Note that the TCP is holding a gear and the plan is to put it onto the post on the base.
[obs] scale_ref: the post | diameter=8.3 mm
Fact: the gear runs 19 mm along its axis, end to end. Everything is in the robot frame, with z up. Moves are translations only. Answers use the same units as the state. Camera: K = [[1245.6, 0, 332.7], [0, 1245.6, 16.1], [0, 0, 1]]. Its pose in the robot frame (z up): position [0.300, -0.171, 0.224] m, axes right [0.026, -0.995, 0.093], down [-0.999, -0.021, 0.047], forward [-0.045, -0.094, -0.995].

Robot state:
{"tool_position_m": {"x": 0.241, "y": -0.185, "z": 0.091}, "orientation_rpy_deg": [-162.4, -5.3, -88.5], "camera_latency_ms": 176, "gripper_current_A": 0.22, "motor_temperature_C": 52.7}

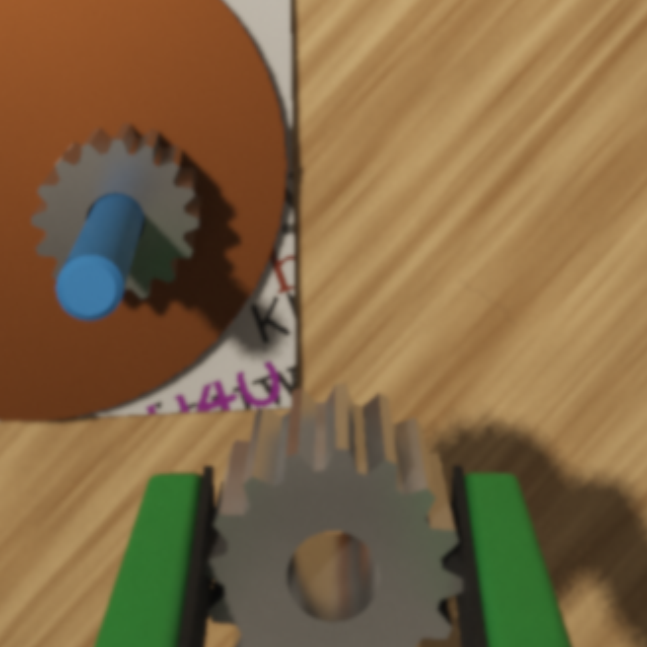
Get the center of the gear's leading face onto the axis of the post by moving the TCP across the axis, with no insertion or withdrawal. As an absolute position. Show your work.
Now at {"x": 0.241, "y": -0.185, "z": 0.091}
Move by {"x": 0.019, "y": 0.030, "z": 0.000}
x: 0.241 + 0.019 = 0.260
y: -0.185 + 0.030 = -0.155
z: 0.091 + 0.000 = 0.091
=> {"x": 0.260, "y": -0.155, "z": 0.091}
